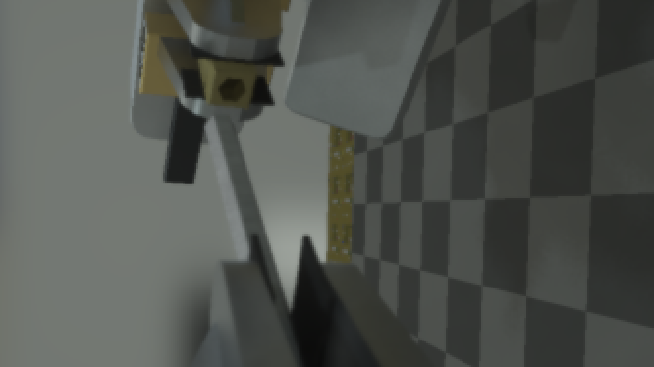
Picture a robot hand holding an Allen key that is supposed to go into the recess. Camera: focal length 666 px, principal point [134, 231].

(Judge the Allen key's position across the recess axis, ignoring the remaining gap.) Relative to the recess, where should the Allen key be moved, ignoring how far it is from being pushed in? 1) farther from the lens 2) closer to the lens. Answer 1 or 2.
1
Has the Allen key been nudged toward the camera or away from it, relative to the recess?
Toward it
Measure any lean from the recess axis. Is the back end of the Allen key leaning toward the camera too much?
No
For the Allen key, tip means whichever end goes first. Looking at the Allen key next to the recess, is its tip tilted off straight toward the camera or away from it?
Its tip is tilted off toward the camera.
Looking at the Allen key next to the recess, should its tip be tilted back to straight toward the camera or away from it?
Its tip should be tilted back away from the camera.
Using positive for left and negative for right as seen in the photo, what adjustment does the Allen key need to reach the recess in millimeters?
-4 mm
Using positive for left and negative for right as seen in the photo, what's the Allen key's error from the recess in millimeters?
+4 mm
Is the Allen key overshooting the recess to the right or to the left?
left
